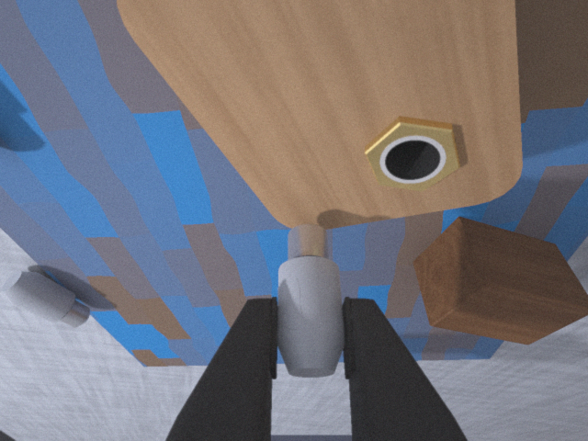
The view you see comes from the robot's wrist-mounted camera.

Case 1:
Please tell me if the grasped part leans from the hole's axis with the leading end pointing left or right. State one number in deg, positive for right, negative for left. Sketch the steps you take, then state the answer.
Leading end at (307, 230)
30 mm back along its center line: (310, 325)
If it were straight, that would be at (290, 321)
The difference has a component of 19.3 px right
At about 3.79 px/mm, that's 19.3 / 3.79 = 5.1 mm
Its tail end leans asin(5.1 / 30) = 10° that way, so its leading end points left
So: -10
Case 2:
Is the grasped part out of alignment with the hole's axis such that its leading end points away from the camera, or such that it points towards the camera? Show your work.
If it were straight, the grasped part would be seen about 53° from end-on
It's seen about 57° from end-on
Its tail end leans 57 - 53 = 4° away from the camera, so its leading end points towards the camera
So: towards
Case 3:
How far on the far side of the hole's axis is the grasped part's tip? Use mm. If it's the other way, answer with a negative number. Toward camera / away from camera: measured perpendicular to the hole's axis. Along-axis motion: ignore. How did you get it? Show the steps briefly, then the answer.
Leading end at (307, 230), hole at (412, 161)
Gap along the axis ≈ 3.4 mm
Pushed straight in, it lands at (309, 221)
Its miss has a component of 67.9 px away from the camera
Scale that way ≈ 2.44 px/mm
Offset = 67.9 / 2.44 = 27.8 mm
So: +27.8
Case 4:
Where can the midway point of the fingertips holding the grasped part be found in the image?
(309, 304)
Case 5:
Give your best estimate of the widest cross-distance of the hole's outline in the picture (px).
56
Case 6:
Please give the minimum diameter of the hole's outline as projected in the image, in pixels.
40
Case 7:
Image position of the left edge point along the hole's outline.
(385, 159)
